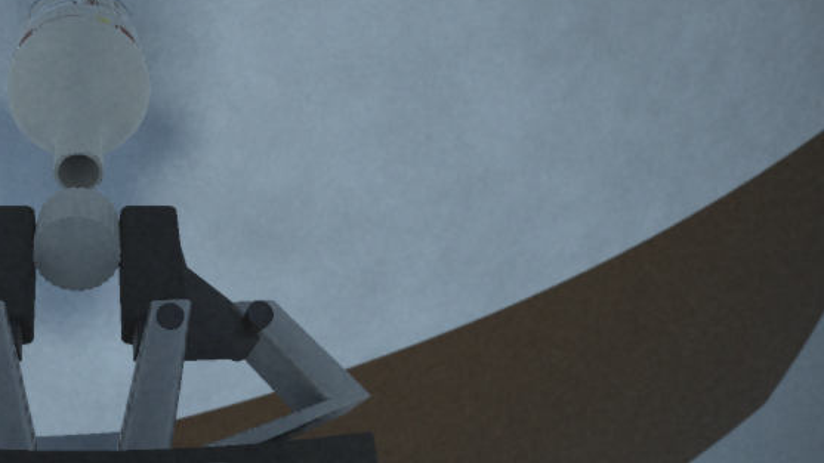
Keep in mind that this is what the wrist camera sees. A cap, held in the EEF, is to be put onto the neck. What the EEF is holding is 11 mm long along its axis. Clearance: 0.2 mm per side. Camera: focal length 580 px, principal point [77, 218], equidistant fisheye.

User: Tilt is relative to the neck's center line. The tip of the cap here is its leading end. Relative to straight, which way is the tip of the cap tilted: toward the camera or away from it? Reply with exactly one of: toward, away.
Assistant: away

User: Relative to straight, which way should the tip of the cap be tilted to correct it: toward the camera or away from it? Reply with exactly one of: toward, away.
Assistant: toward

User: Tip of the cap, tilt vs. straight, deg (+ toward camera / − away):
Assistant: -6°
